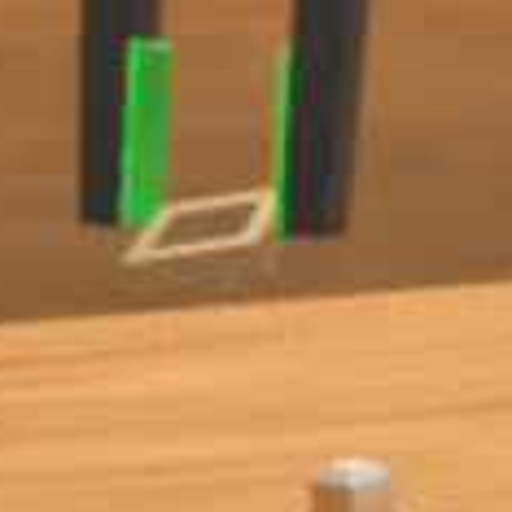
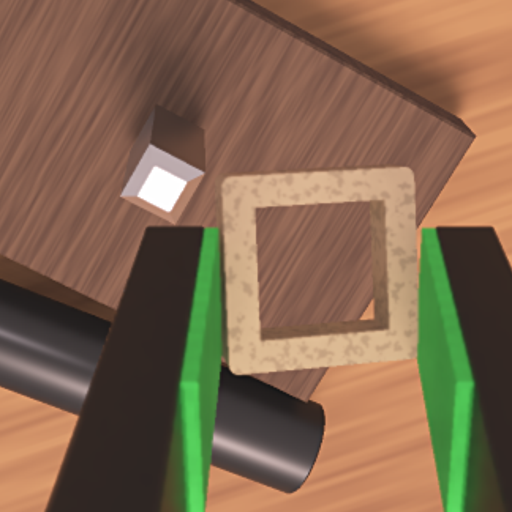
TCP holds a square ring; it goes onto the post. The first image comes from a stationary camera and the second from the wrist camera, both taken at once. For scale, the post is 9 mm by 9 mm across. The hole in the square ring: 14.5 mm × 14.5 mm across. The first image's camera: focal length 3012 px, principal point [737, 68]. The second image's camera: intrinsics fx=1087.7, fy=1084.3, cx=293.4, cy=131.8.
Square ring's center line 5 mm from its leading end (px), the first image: [209, 231]
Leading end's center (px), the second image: [310, 261]
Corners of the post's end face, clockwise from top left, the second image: [155, 166], [186, 182], [169, 211], [138, 195]

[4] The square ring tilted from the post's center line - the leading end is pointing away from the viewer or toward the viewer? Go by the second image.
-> Away

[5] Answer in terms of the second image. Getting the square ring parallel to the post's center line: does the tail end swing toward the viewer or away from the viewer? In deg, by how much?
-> 13° away
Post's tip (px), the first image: [350, 464]

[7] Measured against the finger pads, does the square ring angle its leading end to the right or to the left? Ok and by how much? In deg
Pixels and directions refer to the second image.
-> 12° left
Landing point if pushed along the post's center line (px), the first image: [232, 469]
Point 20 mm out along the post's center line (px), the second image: [156, 240]
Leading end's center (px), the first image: [217, 261]

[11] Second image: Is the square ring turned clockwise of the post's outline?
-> No.

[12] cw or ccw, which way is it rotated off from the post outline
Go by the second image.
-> ccw

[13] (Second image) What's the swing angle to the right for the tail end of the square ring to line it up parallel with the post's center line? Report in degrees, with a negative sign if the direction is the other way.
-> -8

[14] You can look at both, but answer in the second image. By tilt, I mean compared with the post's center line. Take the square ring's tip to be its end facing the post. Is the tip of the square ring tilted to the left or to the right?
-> The tip is tilted to the left.
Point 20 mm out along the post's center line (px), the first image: [341, 335]

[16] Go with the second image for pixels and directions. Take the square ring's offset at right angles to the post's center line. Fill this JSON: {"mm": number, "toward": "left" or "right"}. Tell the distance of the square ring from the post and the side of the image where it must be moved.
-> {"mm": 18, "toward": "left"}

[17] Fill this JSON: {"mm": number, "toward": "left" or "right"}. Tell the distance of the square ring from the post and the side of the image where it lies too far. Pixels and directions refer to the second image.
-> {"mm": 18, "toward": "right"}
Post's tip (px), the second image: [162, 189]
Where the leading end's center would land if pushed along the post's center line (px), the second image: [288, 175]

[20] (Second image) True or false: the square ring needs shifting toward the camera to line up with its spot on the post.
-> False

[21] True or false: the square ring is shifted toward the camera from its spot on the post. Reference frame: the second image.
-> True

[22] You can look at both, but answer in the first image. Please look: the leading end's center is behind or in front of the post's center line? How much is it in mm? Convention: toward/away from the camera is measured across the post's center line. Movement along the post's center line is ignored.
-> 4 mm behind

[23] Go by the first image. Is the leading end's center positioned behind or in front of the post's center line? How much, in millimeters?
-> 4 mm behind

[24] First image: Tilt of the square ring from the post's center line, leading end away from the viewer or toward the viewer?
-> Away

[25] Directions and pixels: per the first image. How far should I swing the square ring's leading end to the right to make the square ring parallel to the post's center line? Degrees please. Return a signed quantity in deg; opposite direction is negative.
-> -11
